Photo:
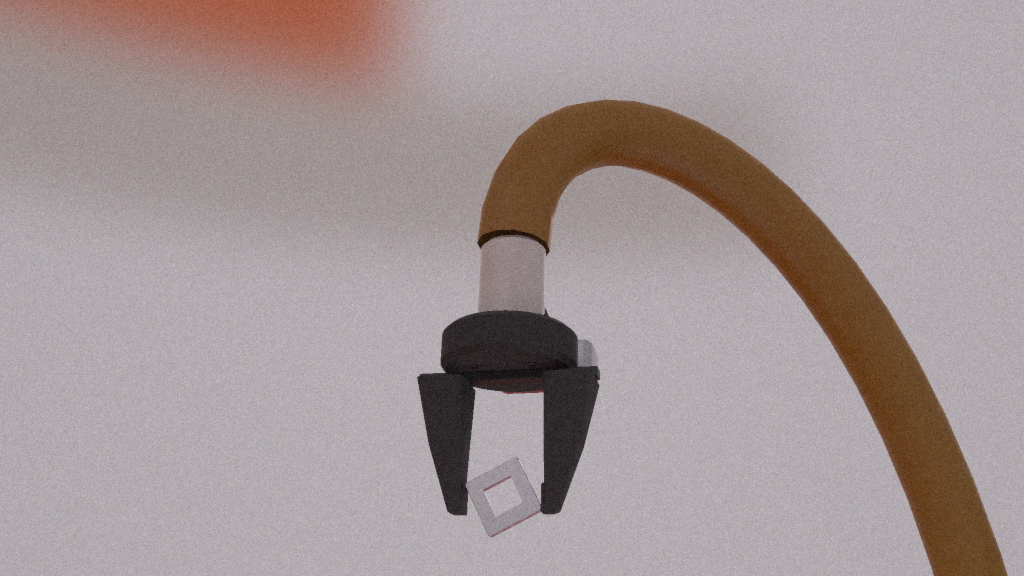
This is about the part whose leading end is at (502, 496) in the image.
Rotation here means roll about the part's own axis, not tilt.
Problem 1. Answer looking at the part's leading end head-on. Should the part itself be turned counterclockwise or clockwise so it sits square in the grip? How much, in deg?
Clockwise, 27 degrees
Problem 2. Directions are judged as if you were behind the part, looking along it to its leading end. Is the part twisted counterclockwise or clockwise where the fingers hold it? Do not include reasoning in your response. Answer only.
Clockwise
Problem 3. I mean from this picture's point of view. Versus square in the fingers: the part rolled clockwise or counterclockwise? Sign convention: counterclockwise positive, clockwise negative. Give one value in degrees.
27
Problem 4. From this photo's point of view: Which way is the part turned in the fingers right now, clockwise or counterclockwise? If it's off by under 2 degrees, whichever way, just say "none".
Counterclockwise
